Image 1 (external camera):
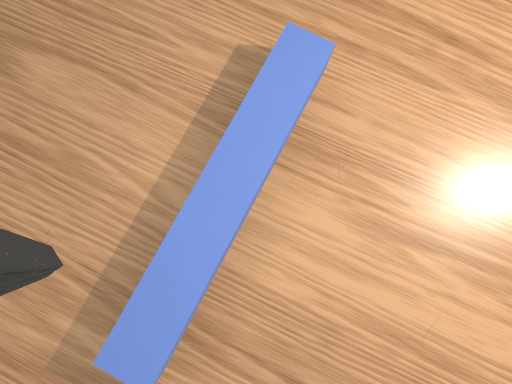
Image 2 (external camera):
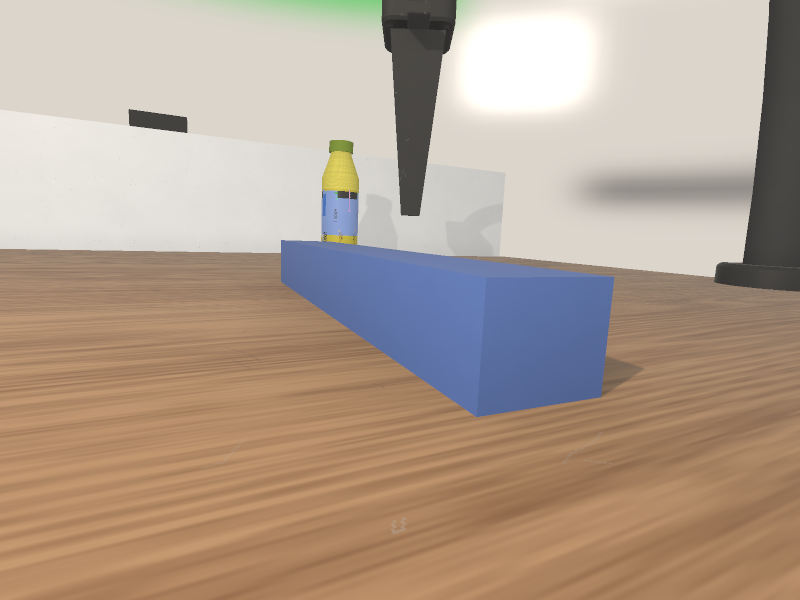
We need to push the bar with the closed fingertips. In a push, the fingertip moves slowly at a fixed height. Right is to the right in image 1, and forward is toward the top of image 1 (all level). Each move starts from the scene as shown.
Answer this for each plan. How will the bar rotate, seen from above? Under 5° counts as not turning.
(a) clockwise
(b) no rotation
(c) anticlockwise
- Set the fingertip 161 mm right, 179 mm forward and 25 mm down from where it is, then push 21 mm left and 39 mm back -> b
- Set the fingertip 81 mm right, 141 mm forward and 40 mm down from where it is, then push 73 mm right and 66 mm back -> a
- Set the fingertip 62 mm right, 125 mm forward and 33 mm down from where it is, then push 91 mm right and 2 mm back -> a
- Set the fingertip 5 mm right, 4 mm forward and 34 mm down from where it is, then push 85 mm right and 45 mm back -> c
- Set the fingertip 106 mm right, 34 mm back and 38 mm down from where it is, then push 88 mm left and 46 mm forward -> a
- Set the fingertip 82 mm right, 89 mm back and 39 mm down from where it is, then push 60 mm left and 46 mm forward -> a
